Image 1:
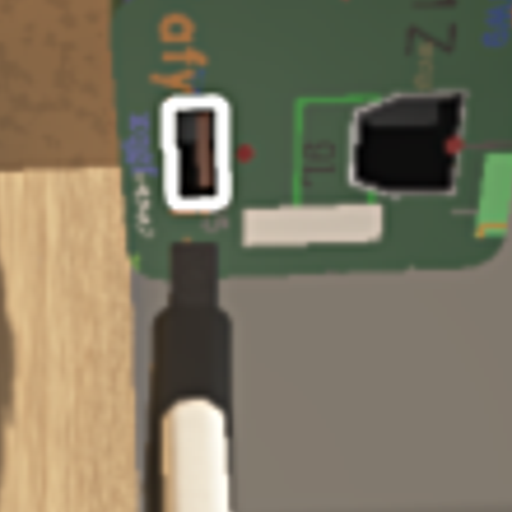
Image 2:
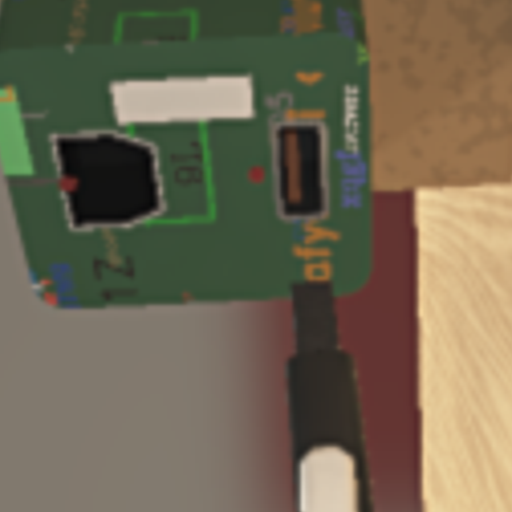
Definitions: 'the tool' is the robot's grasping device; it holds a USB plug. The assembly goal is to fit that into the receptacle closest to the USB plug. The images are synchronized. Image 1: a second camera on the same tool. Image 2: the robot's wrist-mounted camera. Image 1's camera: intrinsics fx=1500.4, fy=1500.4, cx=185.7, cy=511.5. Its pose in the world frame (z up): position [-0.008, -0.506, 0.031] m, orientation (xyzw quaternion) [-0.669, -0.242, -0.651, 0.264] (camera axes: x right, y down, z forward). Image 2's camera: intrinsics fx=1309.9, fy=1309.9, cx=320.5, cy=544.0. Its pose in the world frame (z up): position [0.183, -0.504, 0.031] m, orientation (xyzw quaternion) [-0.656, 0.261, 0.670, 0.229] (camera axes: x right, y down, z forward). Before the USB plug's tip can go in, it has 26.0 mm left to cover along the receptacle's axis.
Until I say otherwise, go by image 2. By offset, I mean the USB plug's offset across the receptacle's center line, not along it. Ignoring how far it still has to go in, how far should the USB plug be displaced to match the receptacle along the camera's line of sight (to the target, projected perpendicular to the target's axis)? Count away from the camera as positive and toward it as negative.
-1.9 mm
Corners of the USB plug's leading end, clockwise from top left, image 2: (290, 280), (332, 277), (334, 357), (295, 360)
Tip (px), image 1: (196, 291)
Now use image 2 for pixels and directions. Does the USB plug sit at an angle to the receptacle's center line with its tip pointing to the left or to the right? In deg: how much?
2.2° left
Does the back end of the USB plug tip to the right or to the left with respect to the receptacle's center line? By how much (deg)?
2.2° right
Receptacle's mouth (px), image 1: (196, 154)
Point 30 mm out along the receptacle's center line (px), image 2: (307, 331)
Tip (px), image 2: (313, 320)
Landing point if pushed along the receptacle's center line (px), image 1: (190, 140)
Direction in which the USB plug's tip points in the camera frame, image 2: [-0.08, -0.79, 0.60]
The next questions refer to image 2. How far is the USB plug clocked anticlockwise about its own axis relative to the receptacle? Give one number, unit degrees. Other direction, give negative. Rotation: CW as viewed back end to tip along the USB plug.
0.0
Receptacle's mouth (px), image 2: (300, 171)
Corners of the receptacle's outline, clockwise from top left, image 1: (171, 106), (218, 104), (220, 200), (175, 201)
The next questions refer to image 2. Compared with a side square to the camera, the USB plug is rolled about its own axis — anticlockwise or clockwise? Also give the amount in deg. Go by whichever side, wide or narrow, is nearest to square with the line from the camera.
2.4° clockwise
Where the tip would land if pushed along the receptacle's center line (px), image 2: (306, 184)
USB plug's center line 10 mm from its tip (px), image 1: (194, 355)
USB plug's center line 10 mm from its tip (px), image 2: (319, 385)
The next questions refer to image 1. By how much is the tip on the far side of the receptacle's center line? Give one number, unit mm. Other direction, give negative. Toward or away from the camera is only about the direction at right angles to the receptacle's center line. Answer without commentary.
-1.9
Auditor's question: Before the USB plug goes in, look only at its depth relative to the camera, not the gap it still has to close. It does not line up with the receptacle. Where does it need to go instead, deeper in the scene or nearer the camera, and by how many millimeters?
Deeper in the scene, 1.9 mm
